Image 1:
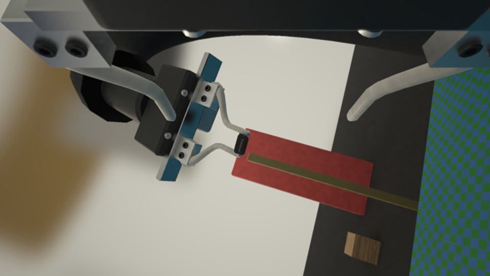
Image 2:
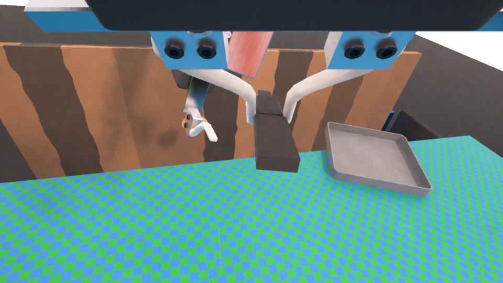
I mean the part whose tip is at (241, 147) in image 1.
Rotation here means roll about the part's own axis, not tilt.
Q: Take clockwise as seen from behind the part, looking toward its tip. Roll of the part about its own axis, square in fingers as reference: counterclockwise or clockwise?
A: clockwise
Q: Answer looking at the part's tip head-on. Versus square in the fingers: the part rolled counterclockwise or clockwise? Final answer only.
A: counterclockwise
